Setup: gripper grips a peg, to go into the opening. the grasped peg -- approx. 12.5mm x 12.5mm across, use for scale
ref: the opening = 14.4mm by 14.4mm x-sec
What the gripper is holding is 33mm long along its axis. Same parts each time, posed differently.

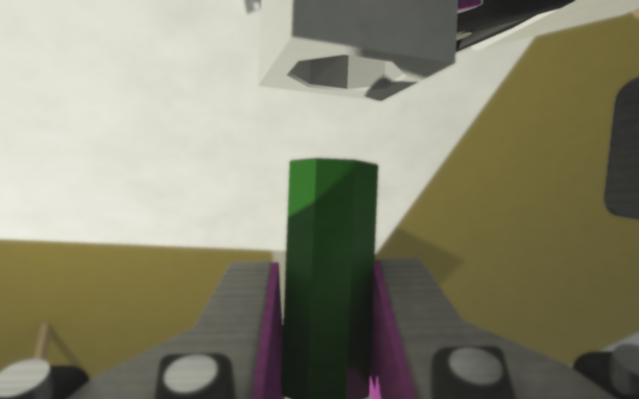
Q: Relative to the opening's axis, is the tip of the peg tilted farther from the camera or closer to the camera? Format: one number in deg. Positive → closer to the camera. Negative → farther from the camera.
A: 0.0
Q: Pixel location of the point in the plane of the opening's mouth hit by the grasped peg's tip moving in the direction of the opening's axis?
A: (336, 84)

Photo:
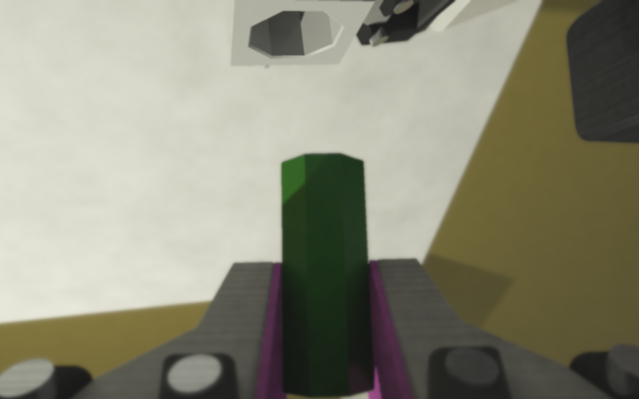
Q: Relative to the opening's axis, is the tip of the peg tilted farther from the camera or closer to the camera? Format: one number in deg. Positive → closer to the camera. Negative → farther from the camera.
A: -5.2
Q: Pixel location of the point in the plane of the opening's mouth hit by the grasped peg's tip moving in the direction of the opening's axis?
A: (305, 30)

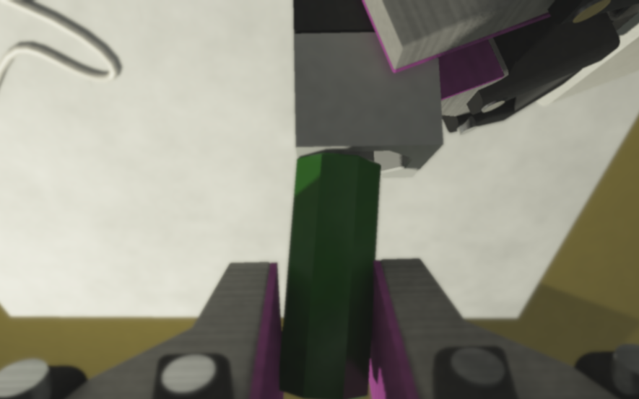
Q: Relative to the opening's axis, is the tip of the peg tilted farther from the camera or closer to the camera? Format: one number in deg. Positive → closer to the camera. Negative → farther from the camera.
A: -0.5
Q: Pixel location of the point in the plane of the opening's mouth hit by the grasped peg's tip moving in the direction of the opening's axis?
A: (338, 160)

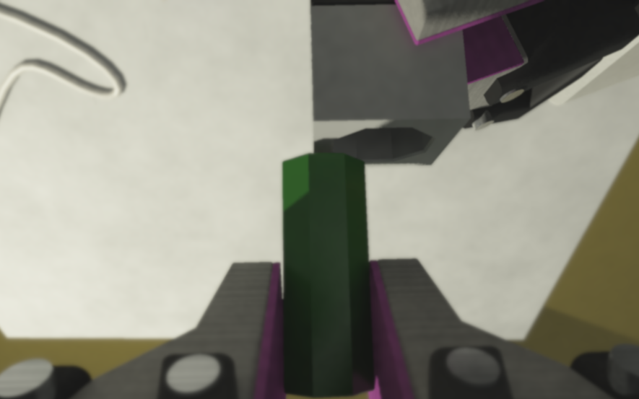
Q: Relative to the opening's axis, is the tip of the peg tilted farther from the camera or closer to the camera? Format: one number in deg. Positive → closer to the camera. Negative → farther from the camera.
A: 0.0
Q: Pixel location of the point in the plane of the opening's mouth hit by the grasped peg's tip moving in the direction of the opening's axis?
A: (321, 152)

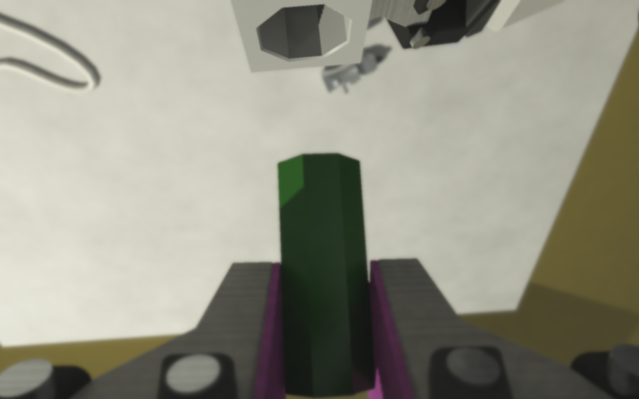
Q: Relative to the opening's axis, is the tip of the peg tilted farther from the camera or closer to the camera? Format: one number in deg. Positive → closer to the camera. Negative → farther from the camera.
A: -0.3
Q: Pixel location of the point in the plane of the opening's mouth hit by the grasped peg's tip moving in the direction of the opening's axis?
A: (304, 38)

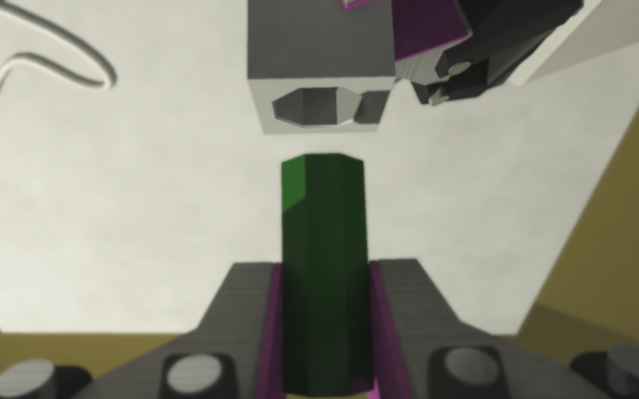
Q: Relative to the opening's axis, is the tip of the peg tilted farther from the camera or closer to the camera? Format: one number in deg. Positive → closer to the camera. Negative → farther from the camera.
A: 0.0
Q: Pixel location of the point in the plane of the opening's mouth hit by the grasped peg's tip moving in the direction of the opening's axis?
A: (320, 109)
